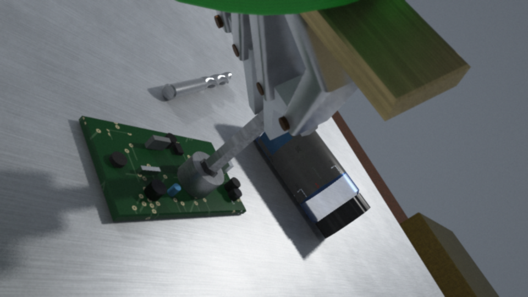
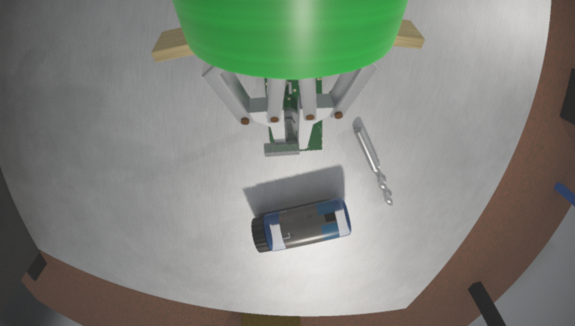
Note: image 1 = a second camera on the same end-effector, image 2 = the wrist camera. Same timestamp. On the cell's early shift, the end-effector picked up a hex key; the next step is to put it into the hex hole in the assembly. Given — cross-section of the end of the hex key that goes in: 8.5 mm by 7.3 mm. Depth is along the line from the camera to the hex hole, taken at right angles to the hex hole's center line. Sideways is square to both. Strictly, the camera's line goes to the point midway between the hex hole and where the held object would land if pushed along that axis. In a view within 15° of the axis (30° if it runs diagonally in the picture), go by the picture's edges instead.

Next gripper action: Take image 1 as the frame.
It's lined up and straight, so slide it straight in.
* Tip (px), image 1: (211, 165)
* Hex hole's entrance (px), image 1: (208, 167)
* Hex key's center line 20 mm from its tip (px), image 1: (241, 139)
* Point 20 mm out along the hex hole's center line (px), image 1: (238, 141)
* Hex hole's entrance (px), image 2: (288, 122)
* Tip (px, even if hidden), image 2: (288, 123)
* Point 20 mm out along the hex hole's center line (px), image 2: (289, 131)
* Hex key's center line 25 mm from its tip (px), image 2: (290, 134)
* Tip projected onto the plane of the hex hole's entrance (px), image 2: (288, 122)
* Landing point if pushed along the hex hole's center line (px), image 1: (208, 167)
